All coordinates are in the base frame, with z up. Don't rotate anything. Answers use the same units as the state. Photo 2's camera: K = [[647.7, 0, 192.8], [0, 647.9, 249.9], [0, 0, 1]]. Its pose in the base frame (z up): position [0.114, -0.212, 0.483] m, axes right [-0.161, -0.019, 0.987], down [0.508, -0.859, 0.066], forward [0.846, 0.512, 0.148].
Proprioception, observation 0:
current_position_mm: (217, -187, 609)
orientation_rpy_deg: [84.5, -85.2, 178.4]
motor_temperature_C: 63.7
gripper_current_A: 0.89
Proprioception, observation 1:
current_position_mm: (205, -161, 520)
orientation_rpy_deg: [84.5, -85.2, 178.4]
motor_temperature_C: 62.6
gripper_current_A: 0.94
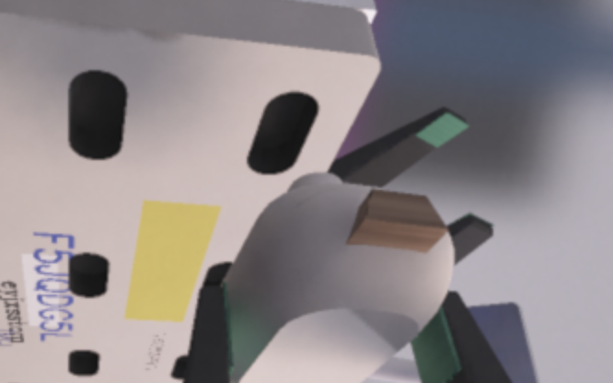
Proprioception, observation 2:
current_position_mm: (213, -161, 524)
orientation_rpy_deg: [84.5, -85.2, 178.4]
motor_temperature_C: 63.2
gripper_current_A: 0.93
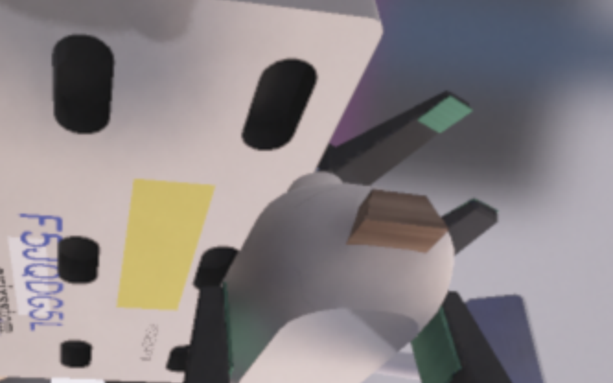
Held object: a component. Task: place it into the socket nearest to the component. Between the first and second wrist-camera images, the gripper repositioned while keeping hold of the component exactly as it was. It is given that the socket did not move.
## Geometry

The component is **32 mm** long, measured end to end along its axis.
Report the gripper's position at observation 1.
(205, -161, 520)
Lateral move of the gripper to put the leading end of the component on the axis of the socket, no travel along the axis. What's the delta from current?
(-1, 0, -3)
